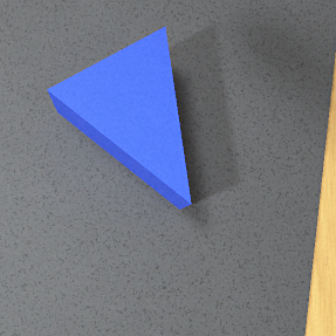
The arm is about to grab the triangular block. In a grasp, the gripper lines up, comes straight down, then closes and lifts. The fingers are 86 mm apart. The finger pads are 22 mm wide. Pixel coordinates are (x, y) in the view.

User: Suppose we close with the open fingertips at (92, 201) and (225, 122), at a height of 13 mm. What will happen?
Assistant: It's held firmly, and lifts cleanly.
